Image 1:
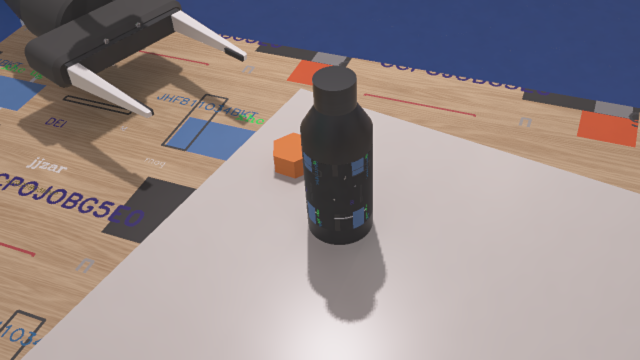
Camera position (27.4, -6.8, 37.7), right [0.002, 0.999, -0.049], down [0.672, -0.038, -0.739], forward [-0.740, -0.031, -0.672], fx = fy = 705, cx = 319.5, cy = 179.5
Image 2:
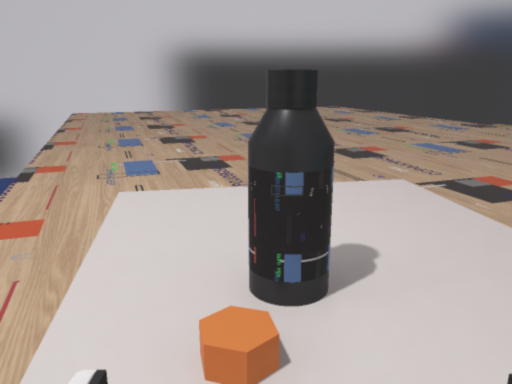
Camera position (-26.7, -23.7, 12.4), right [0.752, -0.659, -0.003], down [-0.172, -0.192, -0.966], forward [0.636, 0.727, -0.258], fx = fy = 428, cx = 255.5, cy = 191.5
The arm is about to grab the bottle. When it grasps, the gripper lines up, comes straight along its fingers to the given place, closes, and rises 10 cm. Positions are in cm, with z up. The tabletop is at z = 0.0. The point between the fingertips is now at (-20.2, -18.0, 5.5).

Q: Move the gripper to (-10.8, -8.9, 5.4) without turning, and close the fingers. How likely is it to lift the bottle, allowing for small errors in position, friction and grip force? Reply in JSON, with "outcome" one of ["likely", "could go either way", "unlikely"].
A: {"outcome": "unlikely"}

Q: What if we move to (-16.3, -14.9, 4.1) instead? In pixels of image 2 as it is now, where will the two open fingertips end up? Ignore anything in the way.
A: (181, 318) and (447, 320)
